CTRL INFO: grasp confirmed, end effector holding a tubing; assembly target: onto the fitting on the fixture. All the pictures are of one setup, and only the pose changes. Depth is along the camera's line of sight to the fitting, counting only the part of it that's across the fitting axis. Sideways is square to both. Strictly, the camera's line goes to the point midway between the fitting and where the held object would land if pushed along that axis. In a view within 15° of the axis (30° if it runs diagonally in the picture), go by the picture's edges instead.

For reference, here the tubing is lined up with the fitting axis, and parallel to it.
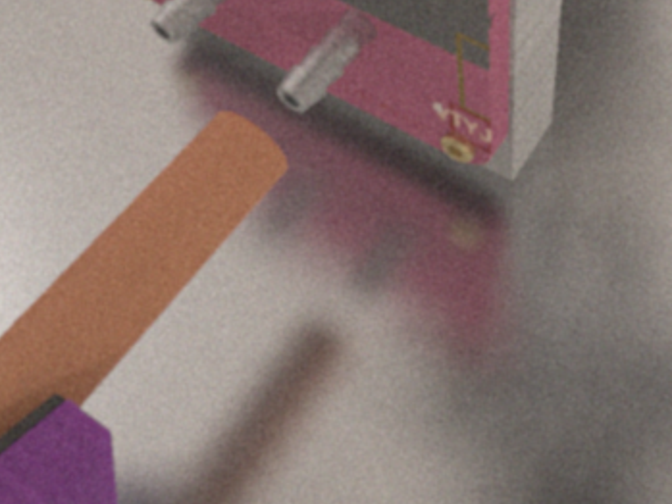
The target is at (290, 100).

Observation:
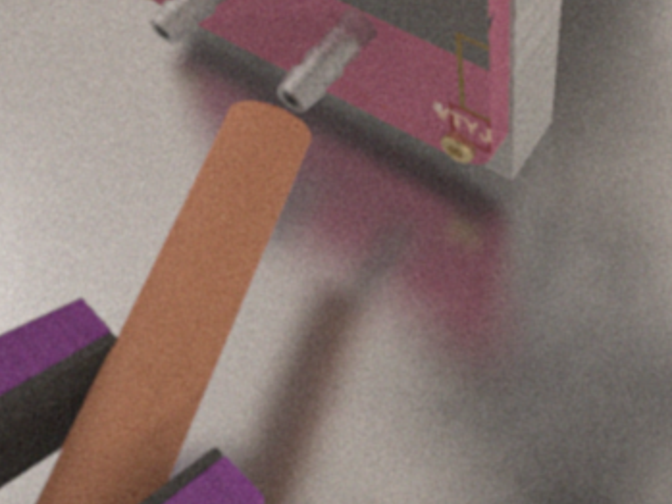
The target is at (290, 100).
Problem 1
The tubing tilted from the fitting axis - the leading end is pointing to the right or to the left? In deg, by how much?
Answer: 17° left
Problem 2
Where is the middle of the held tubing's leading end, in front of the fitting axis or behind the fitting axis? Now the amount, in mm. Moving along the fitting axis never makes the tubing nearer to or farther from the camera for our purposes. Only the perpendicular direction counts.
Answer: 2.9 mm behind

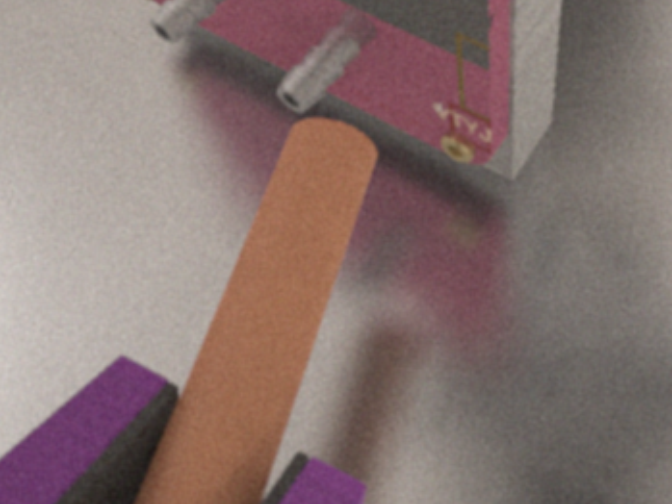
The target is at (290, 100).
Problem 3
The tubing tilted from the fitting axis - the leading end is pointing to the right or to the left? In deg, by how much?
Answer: 17° left
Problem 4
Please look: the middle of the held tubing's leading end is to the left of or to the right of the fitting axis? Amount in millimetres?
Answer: 8.1 mm right
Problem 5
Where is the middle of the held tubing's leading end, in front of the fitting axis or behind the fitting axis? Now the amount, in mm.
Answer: 4.9 mm in front

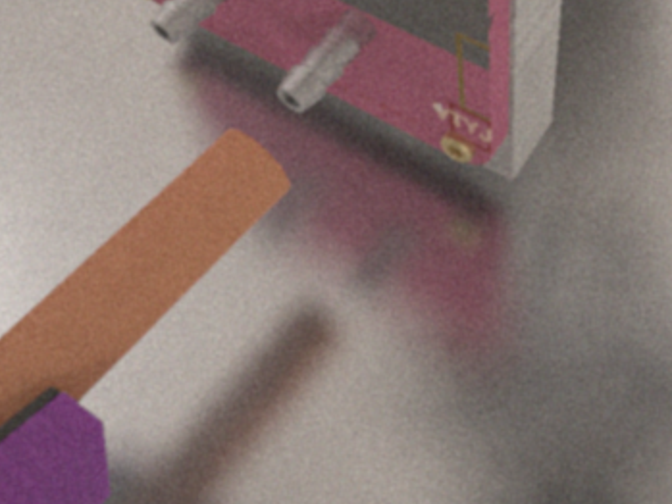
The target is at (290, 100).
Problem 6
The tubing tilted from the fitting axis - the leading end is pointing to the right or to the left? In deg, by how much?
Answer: 4° right
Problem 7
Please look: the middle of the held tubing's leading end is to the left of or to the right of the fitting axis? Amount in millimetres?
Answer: 2.2 mm right
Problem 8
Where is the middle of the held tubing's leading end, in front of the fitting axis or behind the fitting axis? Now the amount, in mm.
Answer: 5.0 mm behind

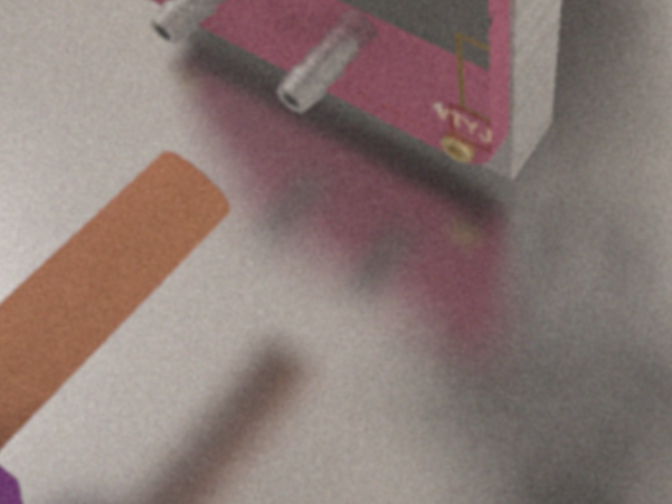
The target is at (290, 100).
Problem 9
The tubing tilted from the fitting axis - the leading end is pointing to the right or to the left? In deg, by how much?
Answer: 3° right
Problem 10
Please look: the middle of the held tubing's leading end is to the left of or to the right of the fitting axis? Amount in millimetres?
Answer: 1.7 mm left
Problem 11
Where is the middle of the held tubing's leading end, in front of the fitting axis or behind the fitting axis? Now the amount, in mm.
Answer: 2.9 mm behind

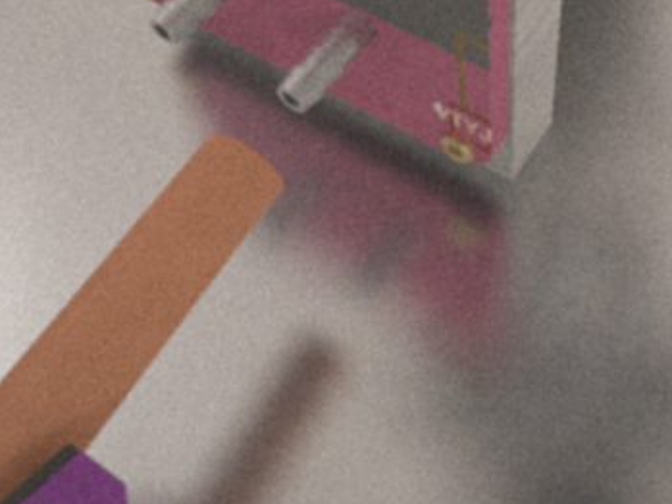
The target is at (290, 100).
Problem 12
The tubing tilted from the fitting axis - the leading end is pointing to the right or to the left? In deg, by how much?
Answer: 4° left
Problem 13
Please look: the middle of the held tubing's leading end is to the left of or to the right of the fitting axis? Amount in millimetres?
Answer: 1.2 mm right
